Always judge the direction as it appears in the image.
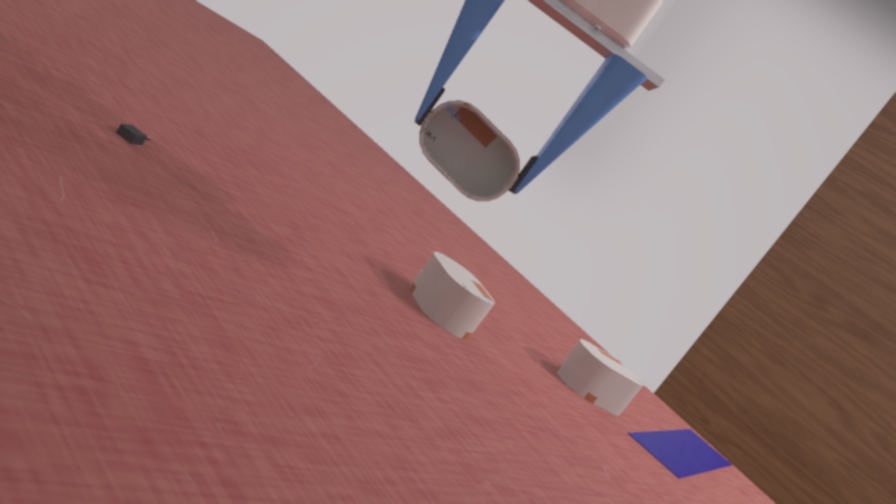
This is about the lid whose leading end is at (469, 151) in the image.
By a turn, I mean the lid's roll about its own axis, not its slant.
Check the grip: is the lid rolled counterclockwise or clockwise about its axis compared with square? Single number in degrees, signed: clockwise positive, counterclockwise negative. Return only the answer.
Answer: 9
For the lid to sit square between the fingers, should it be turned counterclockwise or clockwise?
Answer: counterclockwise
